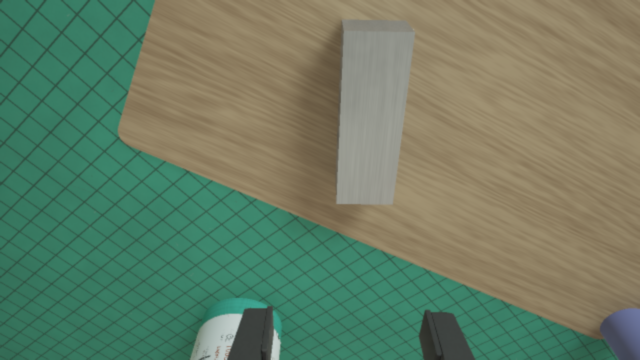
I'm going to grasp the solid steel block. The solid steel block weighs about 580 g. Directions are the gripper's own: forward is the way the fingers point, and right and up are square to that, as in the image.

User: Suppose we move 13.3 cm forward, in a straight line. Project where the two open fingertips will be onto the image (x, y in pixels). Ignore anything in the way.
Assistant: (297, 123) and (373, 125)

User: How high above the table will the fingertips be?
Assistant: 0.7 cm

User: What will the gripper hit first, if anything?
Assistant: The solid steel block
